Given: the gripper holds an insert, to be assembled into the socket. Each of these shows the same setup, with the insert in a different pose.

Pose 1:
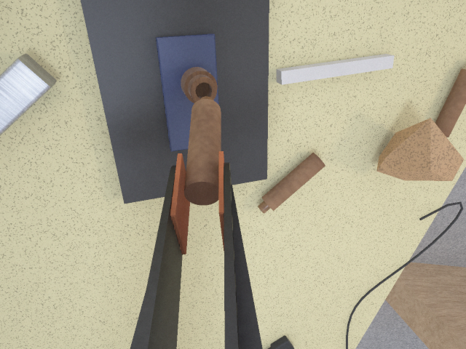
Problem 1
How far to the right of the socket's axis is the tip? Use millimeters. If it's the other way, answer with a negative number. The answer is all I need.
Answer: -2
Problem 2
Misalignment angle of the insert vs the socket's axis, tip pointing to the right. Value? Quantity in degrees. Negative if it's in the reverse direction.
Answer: +14
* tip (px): [206, 102]

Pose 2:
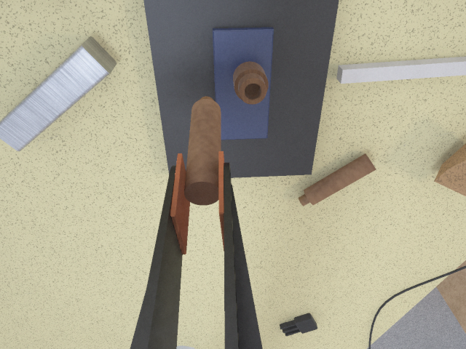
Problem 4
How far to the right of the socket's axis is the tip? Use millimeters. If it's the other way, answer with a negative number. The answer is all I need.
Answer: -24
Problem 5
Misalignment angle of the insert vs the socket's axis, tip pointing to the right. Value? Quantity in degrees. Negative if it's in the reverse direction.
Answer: +3
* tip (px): [206, 102]

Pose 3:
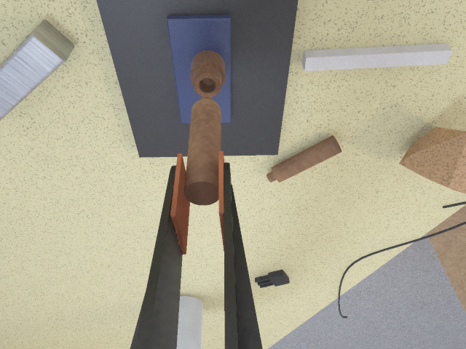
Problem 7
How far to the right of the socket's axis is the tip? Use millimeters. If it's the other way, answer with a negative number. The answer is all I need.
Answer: 0
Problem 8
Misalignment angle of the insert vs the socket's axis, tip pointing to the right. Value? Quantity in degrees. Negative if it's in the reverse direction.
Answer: 0
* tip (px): [206, 102]

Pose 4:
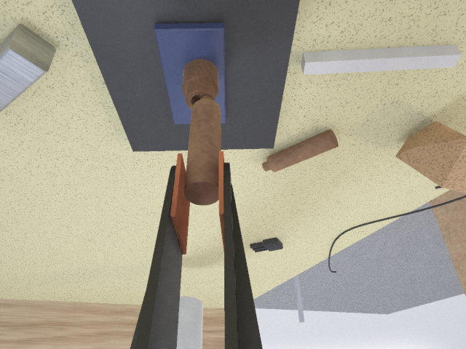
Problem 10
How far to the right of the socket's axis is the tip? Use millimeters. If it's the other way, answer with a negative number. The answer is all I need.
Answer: +3
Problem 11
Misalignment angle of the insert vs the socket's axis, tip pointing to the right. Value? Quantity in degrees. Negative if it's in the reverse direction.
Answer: +1
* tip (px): [206, 102]

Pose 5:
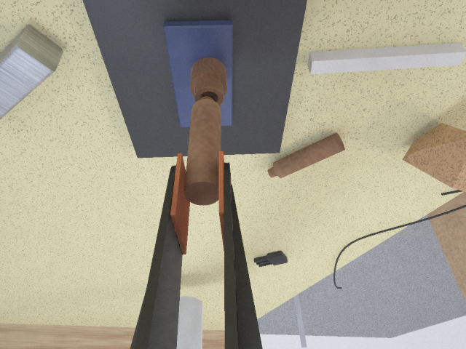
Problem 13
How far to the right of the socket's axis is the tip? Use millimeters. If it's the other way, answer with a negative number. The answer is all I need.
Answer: -1
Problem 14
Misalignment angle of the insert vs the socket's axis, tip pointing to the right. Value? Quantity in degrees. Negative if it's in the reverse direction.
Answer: +2
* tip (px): [206, 102]

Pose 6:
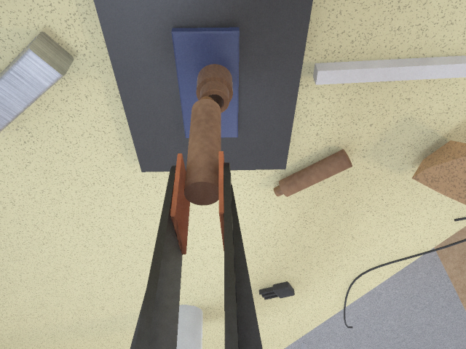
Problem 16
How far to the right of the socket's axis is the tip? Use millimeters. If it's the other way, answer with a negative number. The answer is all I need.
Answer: -4
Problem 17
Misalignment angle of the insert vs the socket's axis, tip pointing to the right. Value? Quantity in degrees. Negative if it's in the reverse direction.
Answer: 0
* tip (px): [206, 102]

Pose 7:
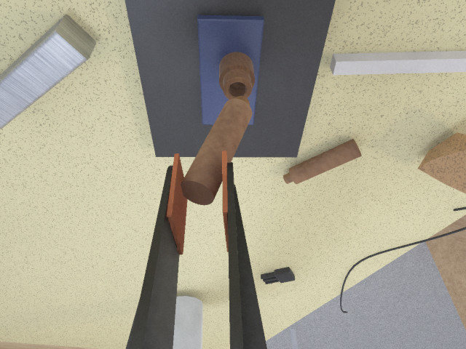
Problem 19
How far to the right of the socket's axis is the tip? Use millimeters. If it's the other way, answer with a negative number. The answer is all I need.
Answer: +2
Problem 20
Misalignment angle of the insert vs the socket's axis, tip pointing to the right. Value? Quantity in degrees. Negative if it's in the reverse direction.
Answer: +20
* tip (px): [242, 102]

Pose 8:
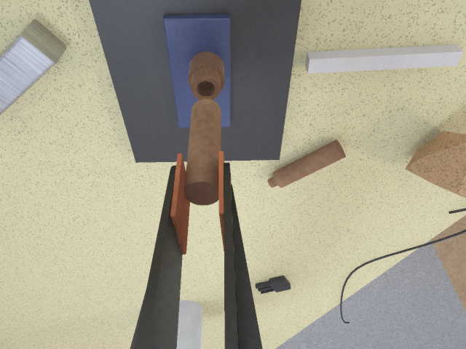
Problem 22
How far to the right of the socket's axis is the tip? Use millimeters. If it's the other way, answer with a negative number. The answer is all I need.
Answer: +1
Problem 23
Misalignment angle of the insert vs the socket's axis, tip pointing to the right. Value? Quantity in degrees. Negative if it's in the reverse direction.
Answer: 0
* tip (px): [206, 102]
